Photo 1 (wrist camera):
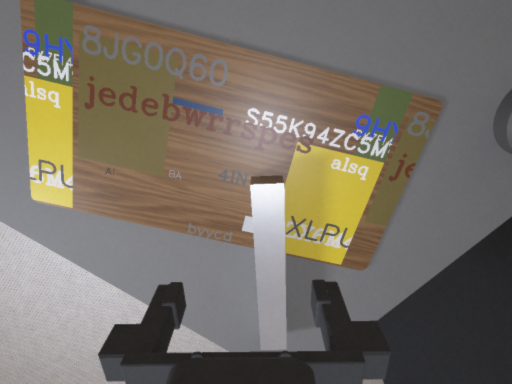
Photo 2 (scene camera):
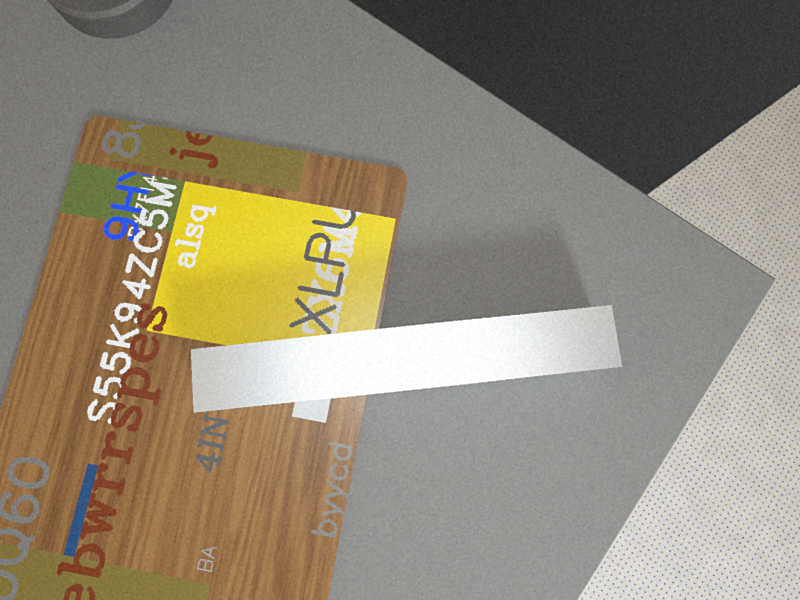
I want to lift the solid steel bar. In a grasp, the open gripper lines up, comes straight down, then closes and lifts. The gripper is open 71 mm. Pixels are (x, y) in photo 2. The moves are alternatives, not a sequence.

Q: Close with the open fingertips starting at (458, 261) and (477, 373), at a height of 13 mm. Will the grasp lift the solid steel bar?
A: No.

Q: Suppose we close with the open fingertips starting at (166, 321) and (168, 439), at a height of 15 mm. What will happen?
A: The fingers miss it, and close on air.
